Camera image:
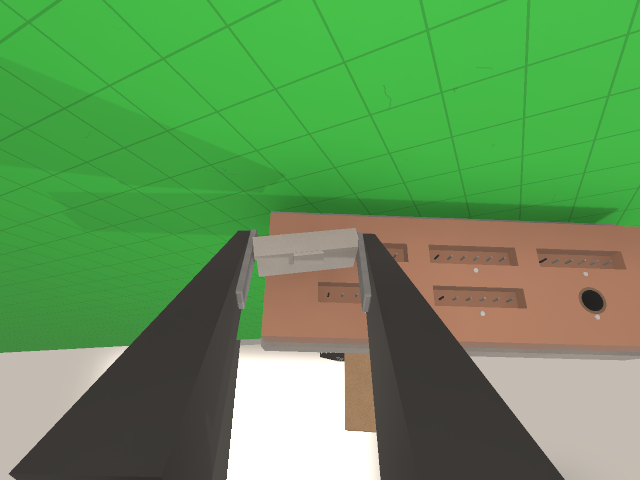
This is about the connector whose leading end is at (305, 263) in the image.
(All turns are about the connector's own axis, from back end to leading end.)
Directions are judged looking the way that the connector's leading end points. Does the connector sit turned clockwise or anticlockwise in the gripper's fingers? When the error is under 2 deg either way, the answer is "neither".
Anticlockwise

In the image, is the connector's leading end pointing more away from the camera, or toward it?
Away

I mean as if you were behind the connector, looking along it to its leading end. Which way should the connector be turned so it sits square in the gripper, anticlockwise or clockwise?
Clockwise

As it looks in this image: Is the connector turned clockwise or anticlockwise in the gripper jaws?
Anticlockwise
